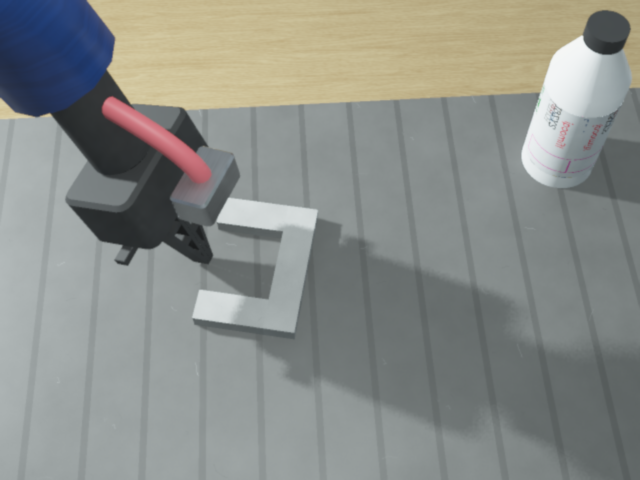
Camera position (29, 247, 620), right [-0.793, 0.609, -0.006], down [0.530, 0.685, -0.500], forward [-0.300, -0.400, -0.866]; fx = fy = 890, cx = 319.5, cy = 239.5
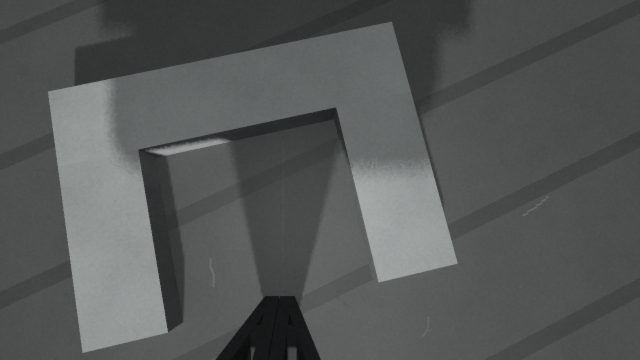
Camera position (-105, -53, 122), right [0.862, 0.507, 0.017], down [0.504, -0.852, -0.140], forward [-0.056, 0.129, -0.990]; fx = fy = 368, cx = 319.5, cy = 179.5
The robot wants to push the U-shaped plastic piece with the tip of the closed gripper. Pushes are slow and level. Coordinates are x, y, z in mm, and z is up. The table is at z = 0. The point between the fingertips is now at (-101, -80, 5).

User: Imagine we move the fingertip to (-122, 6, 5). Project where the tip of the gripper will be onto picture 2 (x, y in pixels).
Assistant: (361, 54)

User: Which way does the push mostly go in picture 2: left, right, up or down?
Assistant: up

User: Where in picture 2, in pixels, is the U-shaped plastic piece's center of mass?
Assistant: (246, 155)

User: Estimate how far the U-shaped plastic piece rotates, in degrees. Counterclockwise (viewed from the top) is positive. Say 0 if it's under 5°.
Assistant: 24
